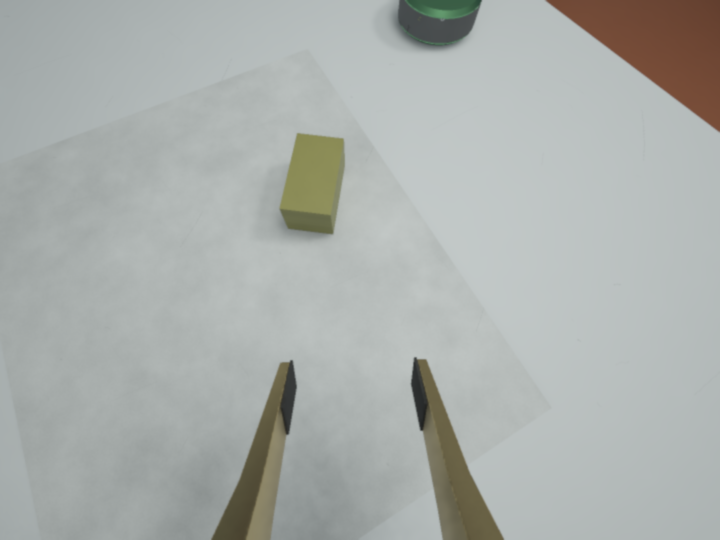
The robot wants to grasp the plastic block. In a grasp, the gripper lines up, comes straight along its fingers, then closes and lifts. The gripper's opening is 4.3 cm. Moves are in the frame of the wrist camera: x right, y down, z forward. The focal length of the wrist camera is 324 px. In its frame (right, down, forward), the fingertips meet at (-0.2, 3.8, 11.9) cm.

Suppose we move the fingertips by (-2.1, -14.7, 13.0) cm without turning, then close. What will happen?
The fingers miss it, and close on air.

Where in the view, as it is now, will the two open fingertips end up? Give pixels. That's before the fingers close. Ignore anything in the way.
(301, 128) and (357, 127)

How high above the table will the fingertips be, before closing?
5.1 cm

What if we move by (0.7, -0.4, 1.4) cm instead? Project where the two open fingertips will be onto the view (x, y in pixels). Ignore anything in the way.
(318, 351) and (422, 348)

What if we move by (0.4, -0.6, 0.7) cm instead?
(309, 352) and (419, 350)

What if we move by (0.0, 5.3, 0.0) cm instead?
(295, 517) and (412, 513)

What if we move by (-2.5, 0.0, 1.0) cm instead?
(237, 365) and (345, 362)

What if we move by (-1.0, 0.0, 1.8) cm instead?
(279, 359) and (381, 357)

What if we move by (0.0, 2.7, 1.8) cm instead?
(303, 425) and (405, 422)
